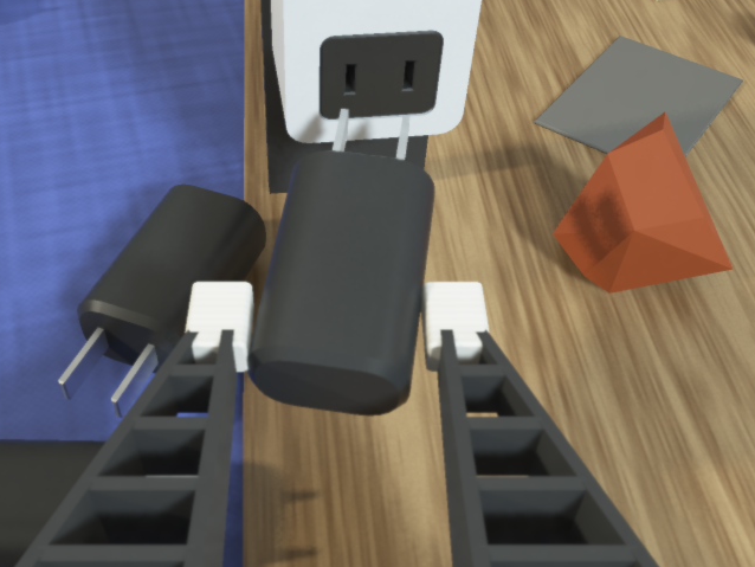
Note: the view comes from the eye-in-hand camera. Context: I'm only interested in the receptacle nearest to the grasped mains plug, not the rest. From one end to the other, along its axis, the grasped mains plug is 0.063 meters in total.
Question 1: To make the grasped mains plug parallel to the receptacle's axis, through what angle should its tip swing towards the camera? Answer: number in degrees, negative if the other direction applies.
-4
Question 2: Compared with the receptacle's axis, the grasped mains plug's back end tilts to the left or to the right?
left
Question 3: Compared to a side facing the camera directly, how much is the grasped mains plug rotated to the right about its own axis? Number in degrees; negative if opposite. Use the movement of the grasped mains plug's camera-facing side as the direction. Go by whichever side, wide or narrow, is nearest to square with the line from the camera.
-5
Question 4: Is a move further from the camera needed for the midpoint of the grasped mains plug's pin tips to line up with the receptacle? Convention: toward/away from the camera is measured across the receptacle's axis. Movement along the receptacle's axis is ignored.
no
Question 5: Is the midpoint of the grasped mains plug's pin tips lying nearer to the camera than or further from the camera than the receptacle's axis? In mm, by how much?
2.6 mm further
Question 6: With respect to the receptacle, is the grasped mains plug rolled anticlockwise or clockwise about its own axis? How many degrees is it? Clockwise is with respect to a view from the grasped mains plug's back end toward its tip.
1 degree anticlockwise
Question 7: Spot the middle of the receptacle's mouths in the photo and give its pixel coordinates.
[379, 77]
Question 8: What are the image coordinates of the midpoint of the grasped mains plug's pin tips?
[375, 122]
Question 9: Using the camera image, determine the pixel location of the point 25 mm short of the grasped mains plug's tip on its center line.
[358, 216]
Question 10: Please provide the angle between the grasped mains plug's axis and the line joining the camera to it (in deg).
46
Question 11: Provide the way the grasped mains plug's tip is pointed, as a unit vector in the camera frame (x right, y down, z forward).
[0.16, -0.83, 0.53]
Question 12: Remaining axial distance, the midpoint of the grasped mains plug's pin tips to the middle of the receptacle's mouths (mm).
10.7 mm
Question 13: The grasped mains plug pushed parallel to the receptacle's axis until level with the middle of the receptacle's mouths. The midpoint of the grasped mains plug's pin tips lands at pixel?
[366, 92]
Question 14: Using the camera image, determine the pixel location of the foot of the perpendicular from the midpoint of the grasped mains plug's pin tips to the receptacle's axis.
[389, 107]
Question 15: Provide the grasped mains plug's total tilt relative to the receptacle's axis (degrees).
20
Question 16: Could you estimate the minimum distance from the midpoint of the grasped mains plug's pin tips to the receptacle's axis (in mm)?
4.5
